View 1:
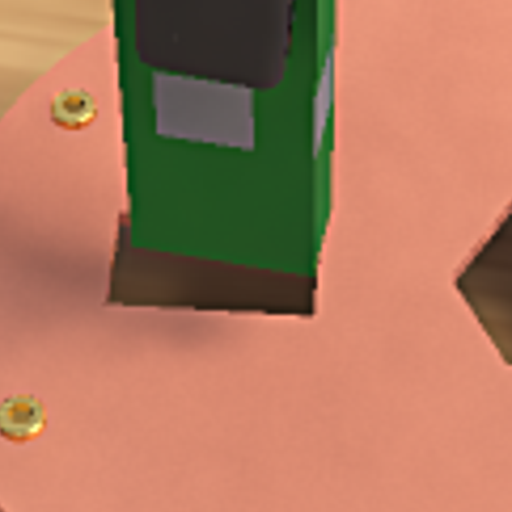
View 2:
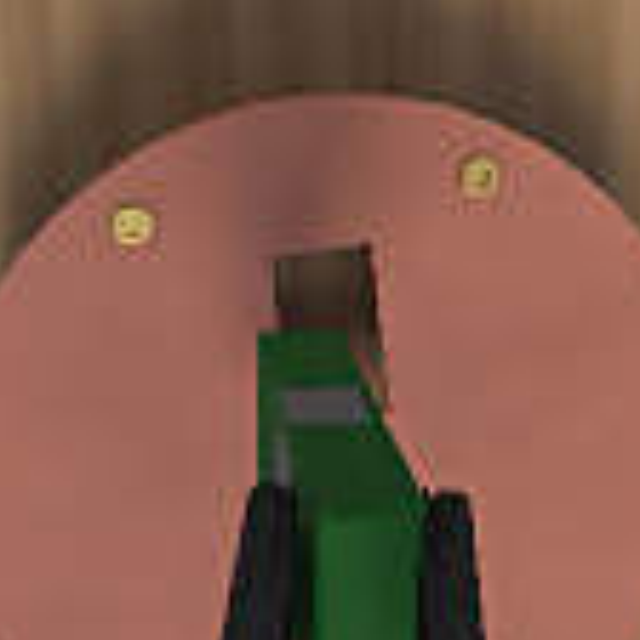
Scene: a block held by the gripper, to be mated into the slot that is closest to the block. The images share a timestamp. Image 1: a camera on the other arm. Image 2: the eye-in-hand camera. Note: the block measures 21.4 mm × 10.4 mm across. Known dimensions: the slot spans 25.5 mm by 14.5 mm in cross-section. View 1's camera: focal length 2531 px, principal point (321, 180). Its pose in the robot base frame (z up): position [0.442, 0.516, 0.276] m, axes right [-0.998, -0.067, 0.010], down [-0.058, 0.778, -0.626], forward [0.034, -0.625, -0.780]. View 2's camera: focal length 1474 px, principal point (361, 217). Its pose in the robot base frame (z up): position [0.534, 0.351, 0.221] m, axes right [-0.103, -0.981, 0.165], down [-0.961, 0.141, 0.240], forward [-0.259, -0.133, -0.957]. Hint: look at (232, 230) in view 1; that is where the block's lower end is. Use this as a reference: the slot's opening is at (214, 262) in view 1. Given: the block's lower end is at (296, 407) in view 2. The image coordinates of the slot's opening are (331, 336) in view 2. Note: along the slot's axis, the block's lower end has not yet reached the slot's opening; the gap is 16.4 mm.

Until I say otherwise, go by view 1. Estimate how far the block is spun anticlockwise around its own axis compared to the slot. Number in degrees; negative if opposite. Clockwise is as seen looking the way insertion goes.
-8
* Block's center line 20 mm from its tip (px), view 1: (229, 119)
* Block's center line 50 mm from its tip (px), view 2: (362, 593)
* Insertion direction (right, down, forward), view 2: [-0.16, -0.24, 0.96]
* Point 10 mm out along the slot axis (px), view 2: (342, 359)
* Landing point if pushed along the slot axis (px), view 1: (235, 312)
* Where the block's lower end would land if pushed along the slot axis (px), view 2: (282, 365)
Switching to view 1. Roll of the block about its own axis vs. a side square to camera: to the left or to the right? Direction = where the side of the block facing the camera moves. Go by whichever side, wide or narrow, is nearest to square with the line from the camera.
Left
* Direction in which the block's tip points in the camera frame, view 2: [-0.17, -0.24, 0.96]
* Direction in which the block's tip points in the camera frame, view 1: [-0.01, 0.63, 0.78]
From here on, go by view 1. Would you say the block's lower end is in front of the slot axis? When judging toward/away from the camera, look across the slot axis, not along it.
Yes
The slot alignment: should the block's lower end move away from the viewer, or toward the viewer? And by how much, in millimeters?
Away, 7.7 mm
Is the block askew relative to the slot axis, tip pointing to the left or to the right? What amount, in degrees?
0°
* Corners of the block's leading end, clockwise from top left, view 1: (158, 188), (324, 215), (308, 274), (140, 246)
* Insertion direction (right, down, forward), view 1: [-0.01, 0.63, 0.78]
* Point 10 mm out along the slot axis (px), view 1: (212, 213)
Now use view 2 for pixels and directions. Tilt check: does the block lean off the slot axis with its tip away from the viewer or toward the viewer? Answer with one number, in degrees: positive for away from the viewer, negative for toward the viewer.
0
